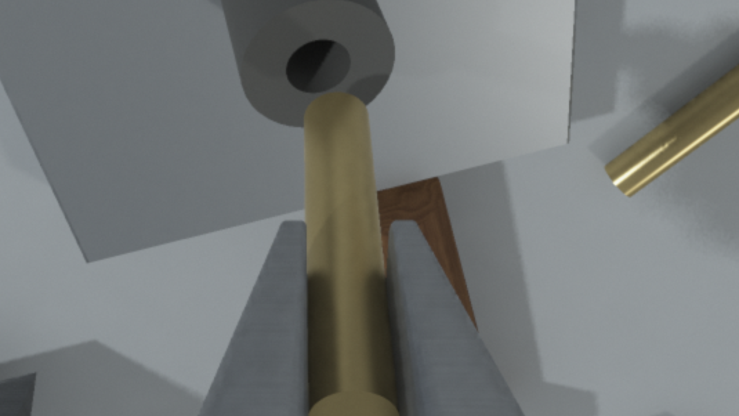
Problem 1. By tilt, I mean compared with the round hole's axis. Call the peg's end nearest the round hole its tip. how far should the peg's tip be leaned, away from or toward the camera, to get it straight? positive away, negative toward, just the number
-9°
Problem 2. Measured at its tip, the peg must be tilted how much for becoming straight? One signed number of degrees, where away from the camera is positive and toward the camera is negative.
-9°
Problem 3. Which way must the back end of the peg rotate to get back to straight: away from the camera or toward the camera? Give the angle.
Away from the camera, 9°
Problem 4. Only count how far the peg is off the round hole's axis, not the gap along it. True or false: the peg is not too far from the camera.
False
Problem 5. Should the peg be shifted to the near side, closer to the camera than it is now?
Yes
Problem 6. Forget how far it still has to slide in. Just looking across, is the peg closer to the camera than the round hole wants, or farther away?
farther away
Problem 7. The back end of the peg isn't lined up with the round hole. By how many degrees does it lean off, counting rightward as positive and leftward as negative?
-9°
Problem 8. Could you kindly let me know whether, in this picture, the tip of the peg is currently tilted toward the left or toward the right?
The tip is tilted toward the right.
